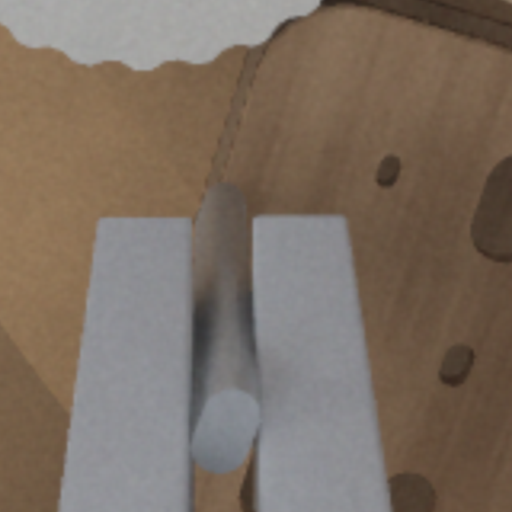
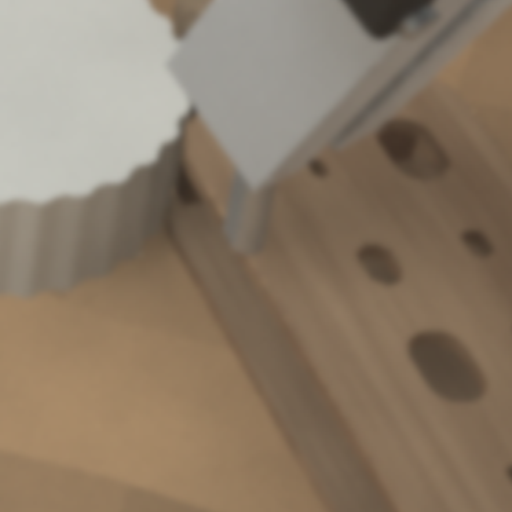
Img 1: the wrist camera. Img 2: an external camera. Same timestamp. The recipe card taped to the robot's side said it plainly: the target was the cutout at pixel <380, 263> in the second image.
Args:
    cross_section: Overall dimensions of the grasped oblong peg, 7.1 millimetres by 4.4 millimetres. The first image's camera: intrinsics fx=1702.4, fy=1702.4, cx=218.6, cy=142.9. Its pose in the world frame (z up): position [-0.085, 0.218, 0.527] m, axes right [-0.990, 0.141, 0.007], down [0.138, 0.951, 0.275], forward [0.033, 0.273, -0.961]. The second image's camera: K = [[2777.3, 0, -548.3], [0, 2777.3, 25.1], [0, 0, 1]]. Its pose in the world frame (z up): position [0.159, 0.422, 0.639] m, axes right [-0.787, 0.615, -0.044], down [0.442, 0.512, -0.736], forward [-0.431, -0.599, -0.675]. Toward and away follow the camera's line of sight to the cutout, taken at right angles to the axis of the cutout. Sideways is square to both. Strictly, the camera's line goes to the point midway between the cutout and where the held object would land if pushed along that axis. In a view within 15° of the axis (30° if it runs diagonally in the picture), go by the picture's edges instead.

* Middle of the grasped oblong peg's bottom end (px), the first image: (220, 213)
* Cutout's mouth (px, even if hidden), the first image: (333, 329)
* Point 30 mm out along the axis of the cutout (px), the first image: (356, 453)
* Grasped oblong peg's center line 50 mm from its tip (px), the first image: (225, 406)
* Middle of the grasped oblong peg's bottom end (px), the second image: (243, 236)
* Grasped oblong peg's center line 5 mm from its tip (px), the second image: (248, 211)
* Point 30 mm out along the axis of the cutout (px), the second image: (422, 105)
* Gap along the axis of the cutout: 0 mm
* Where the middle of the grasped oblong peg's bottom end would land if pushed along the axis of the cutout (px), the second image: (243, 237)
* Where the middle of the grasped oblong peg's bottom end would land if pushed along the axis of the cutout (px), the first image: (220, 213)

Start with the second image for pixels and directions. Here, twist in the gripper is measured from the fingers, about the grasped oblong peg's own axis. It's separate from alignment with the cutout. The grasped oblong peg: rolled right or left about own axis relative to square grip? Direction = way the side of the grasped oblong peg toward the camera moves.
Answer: Left

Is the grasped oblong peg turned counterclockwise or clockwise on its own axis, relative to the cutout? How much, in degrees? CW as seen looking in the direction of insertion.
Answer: Clockwise, 3 degrees

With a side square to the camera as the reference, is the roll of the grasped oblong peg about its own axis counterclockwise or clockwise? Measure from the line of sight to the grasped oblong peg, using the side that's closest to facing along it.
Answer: Counterclockwise
